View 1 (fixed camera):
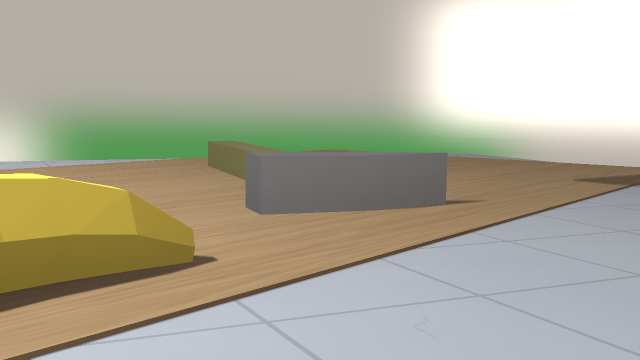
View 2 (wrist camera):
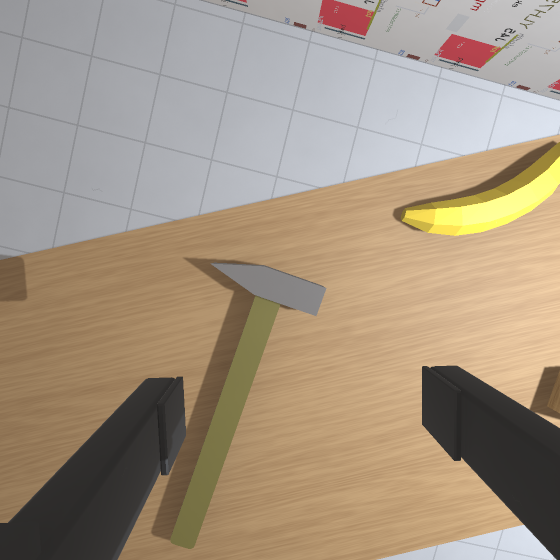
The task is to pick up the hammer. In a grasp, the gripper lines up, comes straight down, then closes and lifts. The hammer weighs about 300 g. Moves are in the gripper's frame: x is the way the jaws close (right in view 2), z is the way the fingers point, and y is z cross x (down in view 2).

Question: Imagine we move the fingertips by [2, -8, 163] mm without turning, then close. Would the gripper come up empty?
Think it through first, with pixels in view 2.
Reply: Open fingertips: [234, 306] and [336, 302]
Their height above the table: 13 mm
Way in: clear.
The fingers overlap it by 10 mm from their tips.
Width at the pads: 58 mm
Once gripped, the pads press on it about 15° from head-on.
Weight: about 300 g
Center of mass: [269, 304], 13 mm horizontally from the middle of where it's gripped
The pads can hold that.
Answer: No

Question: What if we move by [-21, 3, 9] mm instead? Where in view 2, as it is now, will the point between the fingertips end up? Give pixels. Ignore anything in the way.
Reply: [243, 401]

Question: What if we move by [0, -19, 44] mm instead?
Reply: [293, 319]
